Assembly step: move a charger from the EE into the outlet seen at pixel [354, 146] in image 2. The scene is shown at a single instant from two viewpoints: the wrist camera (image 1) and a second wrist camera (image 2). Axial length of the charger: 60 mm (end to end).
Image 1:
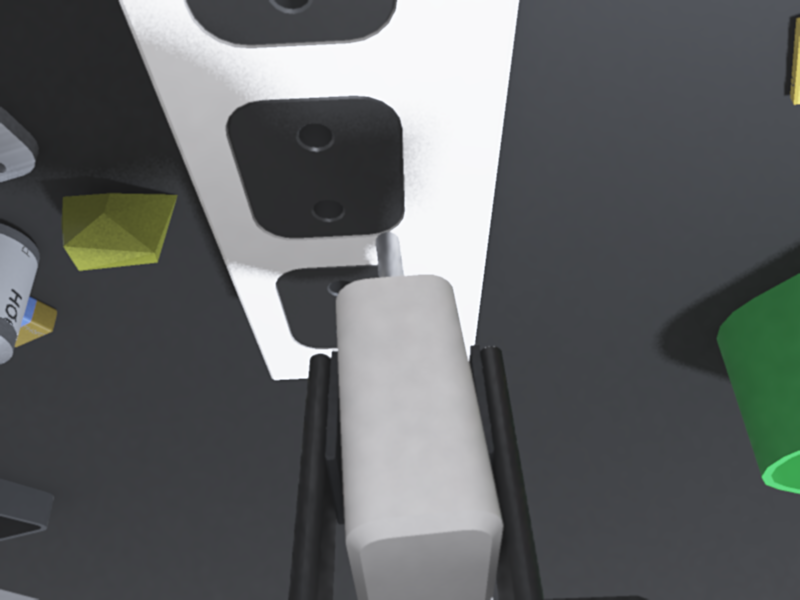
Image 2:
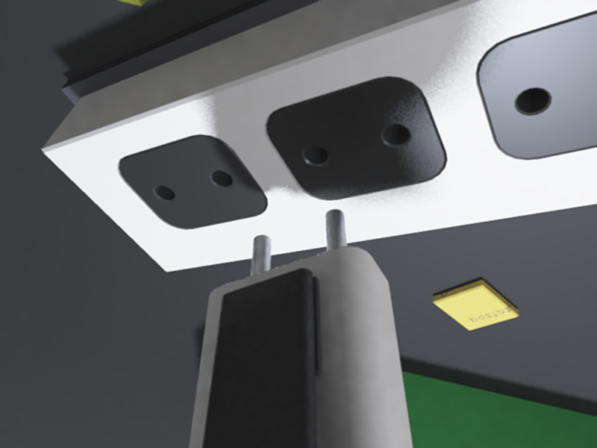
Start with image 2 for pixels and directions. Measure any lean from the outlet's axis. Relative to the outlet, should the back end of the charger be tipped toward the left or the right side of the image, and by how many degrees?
Toward the left side, 11.3 degrees
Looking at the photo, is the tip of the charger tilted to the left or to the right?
To the left.
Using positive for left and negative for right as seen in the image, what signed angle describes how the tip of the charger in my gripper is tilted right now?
11.3°
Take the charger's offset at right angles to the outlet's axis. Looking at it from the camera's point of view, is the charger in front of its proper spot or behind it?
behind
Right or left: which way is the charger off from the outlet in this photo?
It's off to the left.
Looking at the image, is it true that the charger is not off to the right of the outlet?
Yes
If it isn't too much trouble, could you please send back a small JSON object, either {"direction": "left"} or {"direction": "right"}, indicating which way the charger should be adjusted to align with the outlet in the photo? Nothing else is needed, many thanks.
{"direction": "right"}
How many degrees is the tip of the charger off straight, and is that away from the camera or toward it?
4.0°, away from the camera
